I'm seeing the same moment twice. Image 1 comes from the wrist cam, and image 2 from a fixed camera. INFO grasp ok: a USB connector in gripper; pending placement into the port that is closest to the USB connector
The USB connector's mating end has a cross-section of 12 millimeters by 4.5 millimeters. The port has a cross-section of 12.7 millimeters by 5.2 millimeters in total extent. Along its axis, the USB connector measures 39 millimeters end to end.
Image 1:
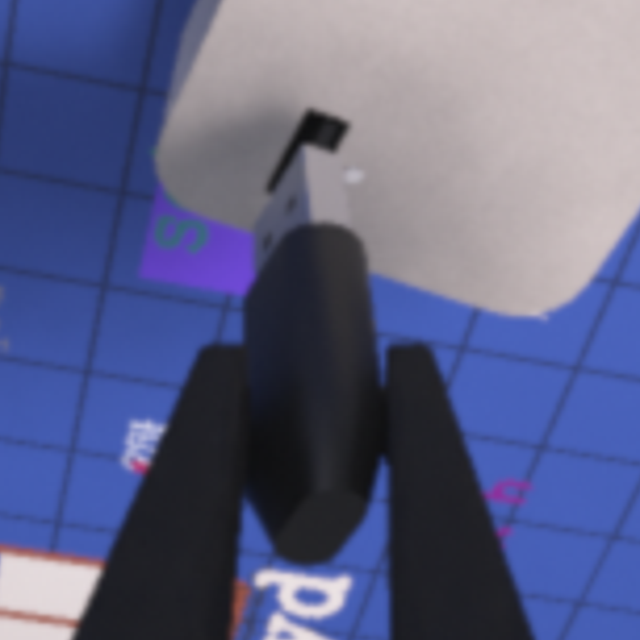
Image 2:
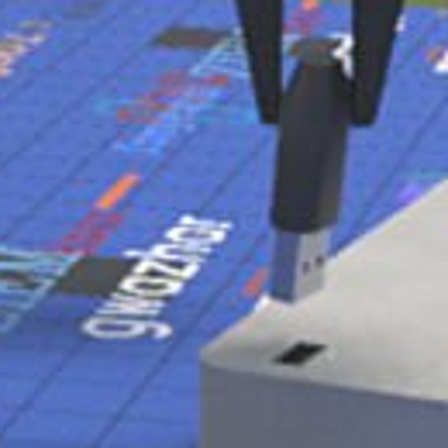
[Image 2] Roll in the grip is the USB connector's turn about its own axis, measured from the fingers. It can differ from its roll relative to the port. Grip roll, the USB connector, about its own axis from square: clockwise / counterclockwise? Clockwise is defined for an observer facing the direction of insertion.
clockwise
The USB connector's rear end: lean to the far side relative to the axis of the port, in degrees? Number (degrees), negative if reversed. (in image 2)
-1
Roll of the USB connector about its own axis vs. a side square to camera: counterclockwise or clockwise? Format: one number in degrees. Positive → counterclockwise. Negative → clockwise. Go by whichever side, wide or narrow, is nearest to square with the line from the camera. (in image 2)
-24
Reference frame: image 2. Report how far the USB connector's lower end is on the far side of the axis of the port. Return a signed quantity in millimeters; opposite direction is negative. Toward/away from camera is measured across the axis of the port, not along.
+3
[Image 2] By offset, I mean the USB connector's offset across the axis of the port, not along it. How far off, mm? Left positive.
1 mm
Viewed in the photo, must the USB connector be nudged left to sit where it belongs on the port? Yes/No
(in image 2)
No
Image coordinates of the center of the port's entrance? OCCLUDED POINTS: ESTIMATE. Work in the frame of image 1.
(307, 157)
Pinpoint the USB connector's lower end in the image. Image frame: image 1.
(297, 191)
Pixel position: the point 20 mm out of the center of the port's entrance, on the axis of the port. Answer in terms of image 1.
(298, 289)
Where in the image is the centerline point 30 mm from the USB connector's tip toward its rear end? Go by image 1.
(314, 434)
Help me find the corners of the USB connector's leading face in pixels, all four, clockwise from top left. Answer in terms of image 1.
(303, 142), (344, 156), (291, 239), (251, 226)
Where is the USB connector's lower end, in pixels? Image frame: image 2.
(296, 294)
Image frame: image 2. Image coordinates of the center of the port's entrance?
(299, 354)
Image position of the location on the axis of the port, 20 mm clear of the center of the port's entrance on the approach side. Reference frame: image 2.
(301, 234)
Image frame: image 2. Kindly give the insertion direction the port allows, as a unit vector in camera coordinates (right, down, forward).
[-0.05, 0.90, 0.42]
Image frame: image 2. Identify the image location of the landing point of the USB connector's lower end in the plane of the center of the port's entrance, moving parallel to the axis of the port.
(295, 348)
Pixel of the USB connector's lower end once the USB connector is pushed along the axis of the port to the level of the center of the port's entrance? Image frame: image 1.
(301, 136)
